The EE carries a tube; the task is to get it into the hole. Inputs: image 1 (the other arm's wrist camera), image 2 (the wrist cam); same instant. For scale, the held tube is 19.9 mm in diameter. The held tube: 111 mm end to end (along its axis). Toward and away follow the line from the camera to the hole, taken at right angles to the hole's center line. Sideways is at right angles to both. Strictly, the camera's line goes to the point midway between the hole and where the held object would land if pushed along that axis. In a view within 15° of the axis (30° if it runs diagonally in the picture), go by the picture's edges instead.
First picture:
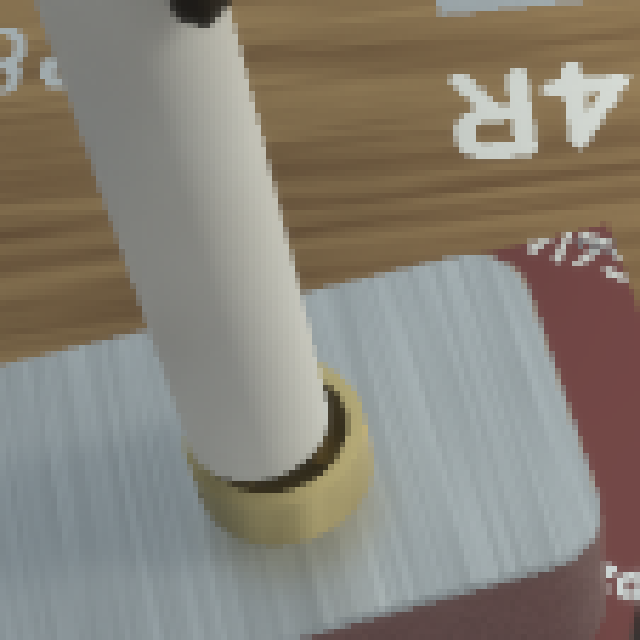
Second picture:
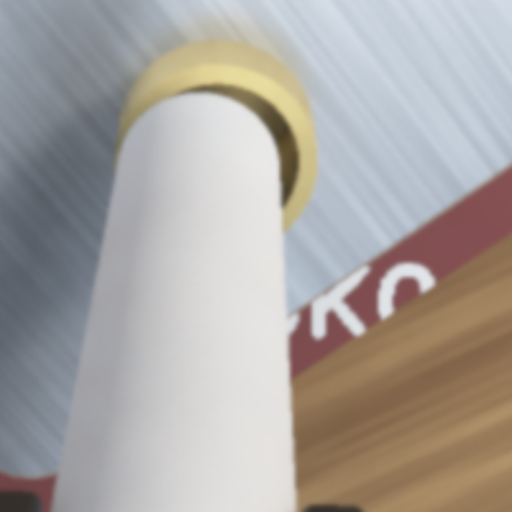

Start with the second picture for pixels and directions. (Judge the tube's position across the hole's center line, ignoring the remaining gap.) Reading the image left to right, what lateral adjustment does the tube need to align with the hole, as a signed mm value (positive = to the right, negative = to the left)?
+2.2 mm
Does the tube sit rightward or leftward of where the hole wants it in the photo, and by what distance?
Leftward, 2.2 mm
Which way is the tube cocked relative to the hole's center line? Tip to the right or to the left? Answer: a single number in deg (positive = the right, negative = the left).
1
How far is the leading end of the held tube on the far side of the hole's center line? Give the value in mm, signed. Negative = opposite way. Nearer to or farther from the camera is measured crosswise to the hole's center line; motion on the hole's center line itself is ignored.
0.4
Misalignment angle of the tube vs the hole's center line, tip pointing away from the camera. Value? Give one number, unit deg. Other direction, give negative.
1
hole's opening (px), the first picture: (274,430)
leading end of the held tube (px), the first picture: (257,421)
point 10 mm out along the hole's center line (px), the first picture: (263,391)
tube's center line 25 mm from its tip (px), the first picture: (225,314)
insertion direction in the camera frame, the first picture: [-0.03, 0.60, 0.80]
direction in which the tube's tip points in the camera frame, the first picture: [-0.02, 0.62, 0.79]
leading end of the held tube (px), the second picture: (198,171)
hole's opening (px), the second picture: (216,164)
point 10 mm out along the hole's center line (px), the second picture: (216,193)
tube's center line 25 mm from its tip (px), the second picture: (193,248)
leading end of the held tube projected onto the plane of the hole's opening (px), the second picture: (198,166)
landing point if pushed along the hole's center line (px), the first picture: (259,427)
